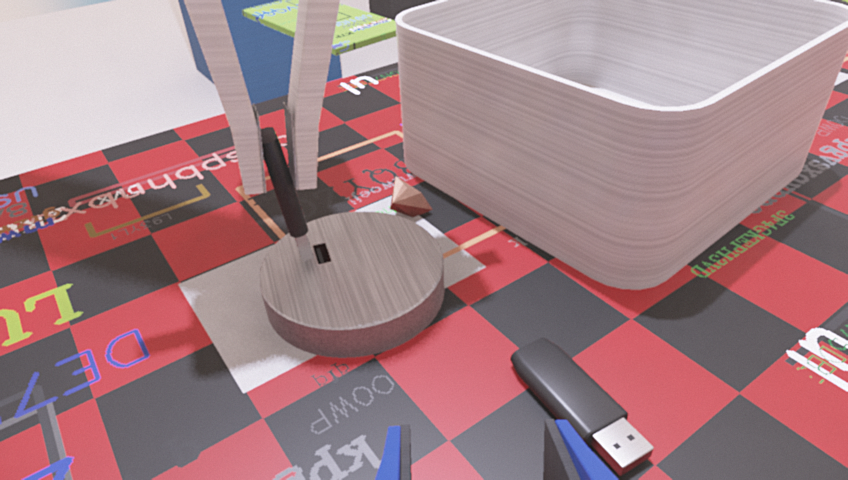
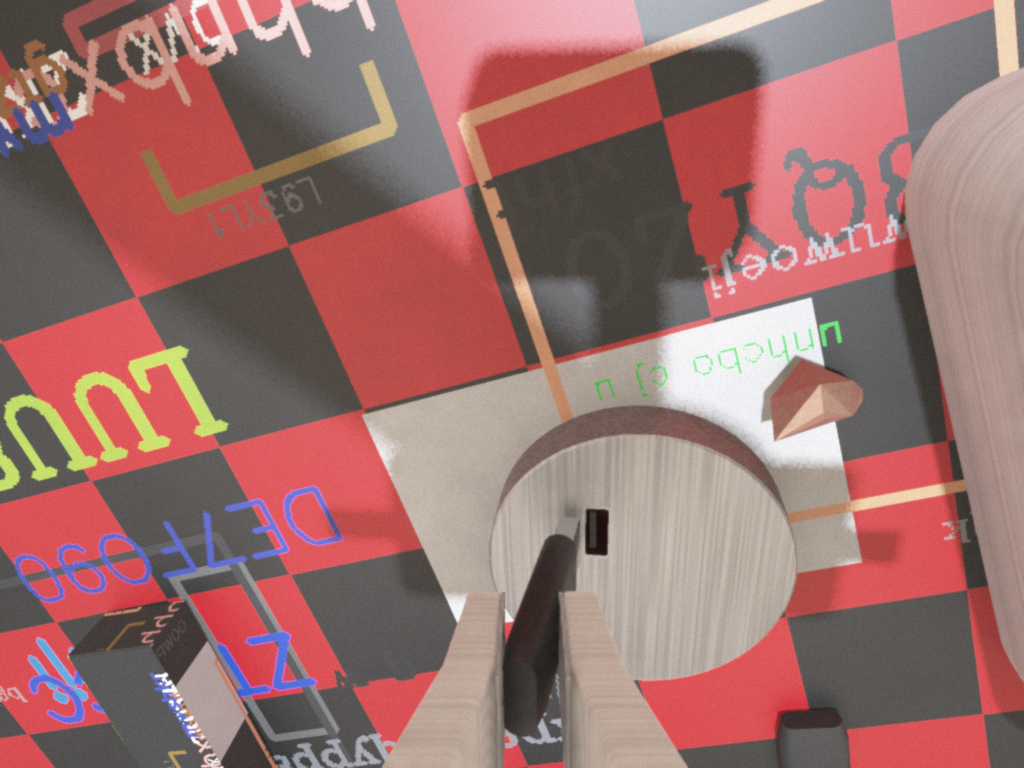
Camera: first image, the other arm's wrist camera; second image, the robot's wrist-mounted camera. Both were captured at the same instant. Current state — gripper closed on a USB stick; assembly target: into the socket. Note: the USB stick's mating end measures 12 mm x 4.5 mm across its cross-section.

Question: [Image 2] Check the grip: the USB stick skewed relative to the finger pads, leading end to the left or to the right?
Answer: Right
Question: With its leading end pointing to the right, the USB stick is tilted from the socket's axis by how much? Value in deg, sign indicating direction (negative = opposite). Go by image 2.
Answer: 6
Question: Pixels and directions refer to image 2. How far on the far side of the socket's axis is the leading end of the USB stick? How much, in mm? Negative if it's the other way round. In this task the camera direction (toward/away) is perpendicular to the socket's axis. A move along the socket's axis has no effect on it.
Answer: 0.9
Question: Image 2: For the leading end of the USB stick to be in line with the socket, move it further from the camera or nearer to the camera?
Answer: Nearer
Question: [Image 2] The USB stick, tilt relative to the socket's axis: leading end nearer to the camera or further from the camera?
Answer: Further
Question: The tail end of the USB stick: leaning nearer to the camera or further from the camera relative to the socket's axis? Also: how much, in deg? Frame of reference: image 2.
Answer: Nearer, 5°
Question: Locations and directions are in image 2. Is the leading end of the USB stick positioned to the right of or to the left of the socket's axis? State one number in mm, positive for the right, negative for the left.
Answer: -5.8
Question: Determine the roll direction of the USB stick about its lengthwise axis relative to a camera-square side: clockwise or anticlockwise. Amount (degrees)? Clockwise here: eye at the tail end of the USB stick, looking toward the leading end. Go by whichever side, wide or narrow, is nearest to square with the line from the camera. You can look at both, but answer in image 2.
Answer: Anticlockwise, 15°
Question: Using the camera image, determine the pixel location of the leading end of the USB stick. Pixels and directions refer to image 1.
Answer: (306, 252)
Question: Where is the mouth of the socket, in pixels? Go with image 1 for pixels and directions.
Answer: (322, 253)
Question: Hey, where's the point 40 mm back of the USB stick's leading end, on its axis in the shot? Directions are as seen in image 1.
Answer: (274, 158)
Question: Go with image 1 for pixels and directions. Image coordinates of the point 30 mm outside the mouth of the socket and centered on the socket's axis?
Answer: (310, 187)
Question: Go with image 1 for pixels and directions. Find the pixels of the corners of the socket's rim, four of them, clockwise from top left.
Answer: (312, 245), (325, 242), (332, 261), (318, 264)
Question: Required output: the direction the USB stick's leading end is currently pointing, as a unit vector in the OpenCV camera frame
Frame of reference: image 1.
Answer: [0.17, 0.82, 0.54]
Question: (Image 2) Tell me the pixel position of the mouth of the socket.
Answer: (596, 532)
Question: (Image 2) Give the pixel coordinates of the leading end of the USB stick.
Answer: (569, 540)
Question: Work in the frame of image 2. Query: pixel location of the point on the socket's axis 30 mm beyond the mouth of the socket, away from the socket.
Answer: (591, 628)
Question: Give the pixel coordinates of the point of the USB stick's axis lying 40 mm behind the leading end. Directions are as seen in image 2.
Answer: (530, 662)
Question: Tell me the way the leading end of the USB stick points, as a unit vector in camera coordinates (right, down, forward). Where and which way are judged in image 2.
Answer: [0.24, -0.33, 0.91]
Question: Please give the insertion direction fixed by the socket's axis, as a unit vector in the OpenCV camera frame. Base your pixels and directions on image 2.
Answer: [0.14, -0.42, 0.90]
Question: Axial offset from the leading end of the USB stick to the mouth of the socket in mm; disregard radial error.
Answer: 2.7 mm
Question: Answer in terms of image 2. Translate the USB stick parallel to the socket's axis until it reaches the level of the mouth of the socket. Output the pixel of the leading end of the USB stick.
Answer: (570, 533)
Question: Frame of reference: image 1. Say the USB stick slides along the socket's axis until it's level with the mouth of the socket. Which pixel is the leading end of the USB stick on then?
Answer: (307, 257)
